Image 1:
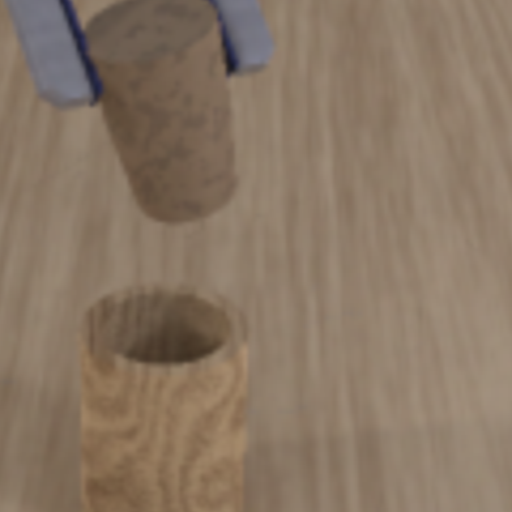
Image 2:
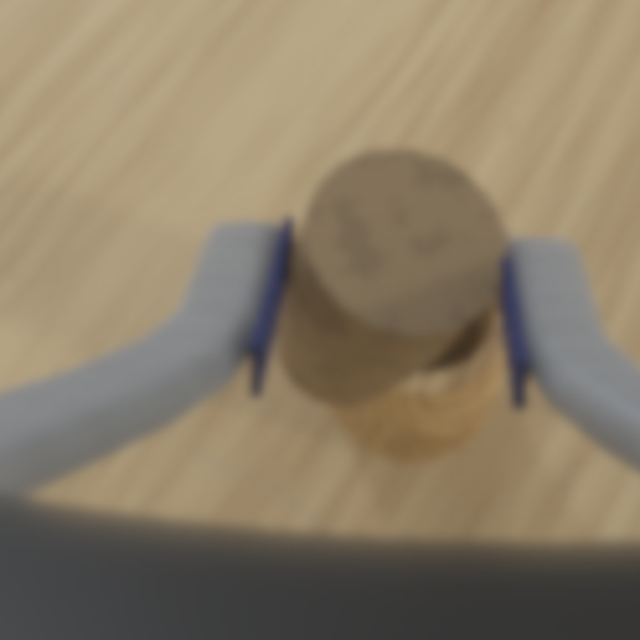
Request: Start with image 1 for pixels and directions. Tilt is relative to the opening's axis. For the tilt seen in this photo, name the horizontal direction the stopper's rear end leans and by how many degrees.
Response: Left, 11.4°
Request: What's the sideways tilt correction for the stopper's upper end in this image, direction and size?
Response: Right, 11.4°
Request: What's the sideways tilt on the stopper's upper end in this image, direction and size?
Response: Left, 11.4°
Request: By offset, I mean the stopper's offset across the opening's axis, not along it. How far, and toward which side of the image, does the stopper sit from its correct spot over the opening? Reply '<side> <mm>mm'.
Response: right 3mm
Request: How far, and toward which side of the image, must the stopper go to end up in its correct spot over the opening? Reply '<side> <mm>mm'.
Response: left 3mm
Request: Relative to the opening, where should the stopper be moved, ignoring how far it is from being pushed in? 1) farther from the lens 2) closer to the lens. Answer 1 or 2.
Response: 2
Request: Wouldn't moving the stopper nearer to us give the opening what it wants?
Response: Yes
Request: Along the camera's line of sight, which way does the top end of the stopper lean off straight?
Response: Toward the camera
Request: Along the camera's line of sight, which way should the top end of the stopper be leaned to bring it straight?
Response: Away from the camera
